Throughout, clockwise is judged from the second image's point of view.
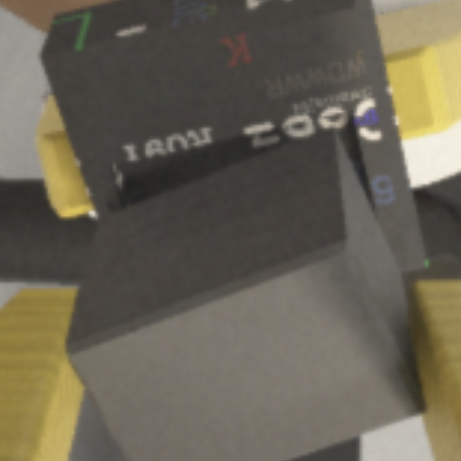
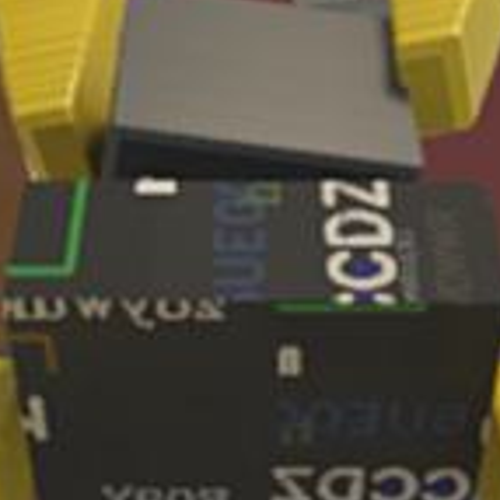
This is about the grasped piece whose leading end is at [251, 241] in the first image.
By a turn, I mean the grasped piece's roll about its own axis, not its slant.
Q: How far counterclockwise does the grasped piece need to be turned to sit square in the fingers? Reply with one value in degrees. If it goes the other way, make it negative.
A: 23
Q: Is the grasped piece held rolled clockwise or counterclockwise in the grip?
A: Clockwise
